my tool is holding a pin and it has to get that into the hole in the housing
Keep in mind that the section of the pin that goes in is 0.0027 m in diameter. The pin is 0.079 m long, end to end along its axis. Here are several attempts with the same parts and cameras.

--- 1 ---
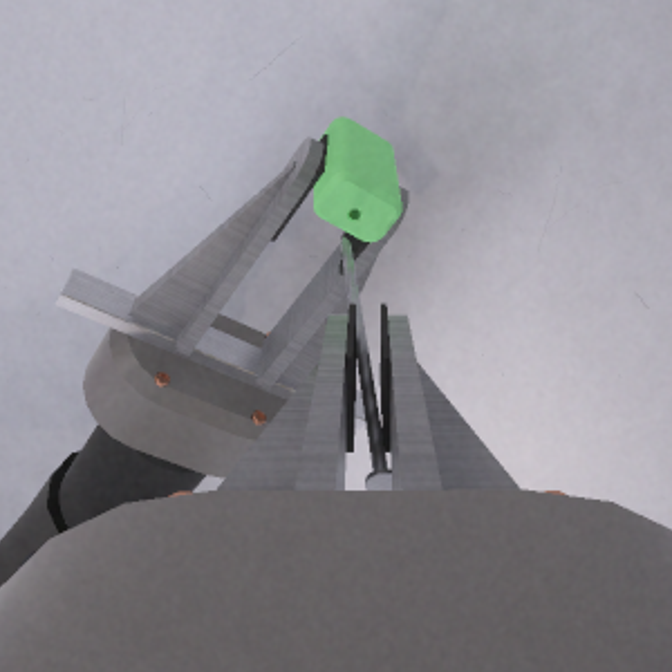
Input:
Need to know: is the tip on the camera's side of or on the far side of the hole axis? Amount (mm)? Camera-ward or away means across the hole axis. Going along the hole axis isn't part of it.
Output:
Far side, 2.5 mm

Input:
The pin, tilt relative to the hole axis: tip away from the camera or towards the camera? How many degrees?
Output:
0 degrees
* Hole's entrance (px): [355, 215]

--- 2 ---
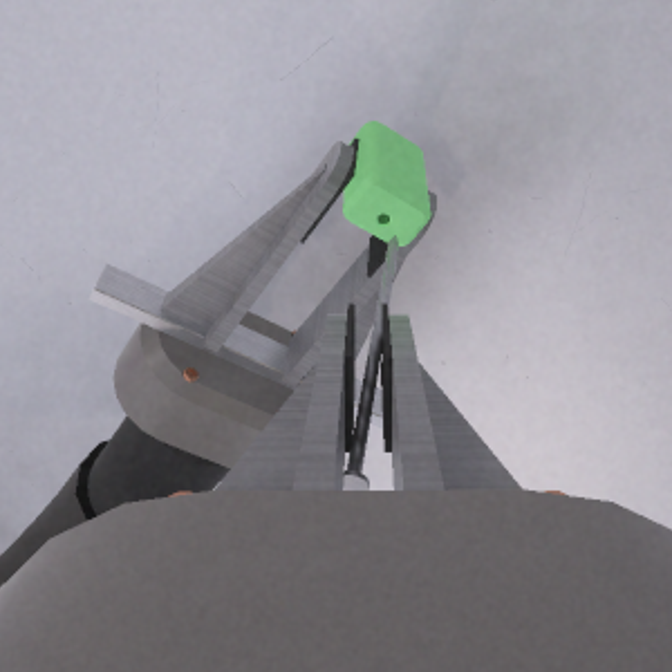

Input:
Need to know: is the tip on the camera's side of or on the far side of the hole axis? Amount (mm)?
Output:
0.0 mm

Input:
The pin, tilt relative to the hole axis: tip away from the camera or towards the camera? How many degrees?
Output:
0 degrees
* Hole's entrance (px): [383, 220]
